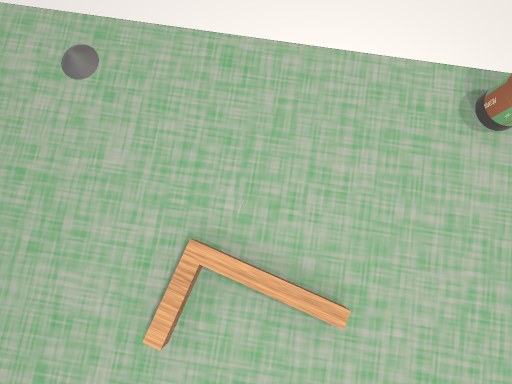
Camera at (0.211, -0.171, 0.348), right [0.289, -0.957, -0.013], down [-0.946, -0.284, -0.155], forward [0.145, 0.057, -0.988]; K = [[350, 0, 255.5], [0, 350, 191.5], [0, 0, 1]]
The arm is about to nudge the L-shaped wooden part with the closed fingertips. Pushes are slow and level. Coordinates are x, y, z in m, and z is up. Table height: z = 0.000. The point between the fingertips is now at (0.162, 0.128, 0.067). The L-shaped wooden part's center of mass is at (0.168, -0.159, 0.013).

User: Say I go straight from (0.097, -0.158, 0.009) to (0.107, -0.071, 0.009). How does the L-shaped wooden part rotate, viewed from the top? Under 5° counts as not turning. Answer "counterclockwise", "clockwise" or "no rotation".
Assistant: clockwise
